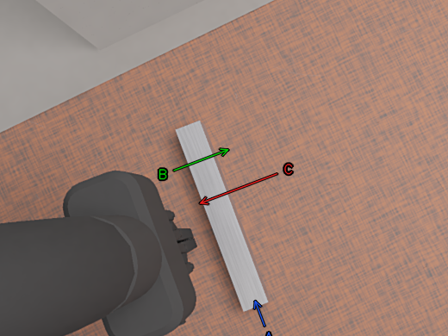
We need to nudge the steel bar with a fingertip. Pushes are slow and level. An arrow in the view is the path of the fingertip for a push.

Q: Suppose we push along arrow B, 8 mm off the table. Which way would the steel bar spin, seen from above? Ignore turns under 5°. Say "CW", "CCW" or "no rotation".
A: CW
